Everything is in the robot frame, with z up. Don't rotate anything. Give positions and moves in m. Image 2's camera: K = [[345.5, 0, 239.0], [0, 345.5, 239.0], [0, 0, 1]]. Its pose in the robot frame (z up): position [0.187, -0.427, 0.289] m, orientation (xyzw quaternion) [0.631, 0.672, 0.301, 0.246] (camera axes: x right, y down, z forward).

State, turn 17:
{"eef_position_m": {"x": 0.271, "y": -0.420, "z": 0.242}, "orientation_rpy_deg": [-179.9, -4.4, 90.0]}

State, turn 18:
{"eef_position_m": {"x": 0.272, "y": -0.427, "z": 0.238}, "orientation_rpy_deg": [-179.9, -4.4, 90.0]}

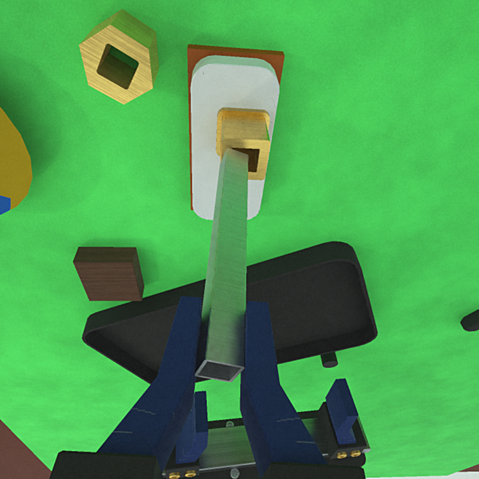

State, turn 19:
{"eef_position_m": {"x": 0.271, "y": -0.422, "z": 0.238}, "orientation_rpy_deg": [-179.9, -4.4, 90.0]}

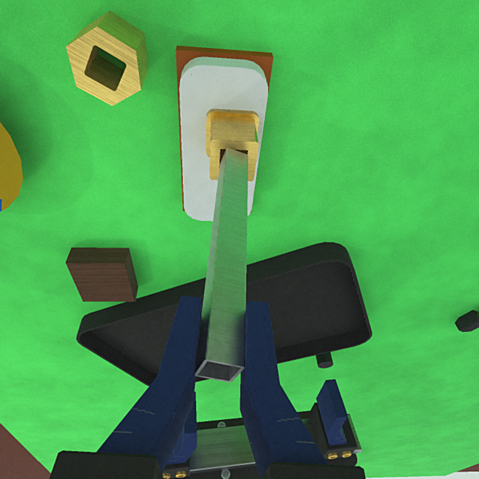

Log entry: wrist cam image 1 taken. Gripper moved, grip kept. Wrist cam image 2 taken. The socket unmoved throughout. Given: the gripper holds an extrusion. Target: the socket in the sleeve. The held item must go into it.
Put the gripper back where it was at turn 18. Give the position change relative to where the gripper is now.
{"x": 0.001, "y": -0.005, "z": 0.000}
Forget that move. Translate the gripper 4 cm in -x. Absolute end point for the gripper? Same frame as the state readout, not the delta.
{"x": 0.231, "y": -0.422, "z": 0.238}
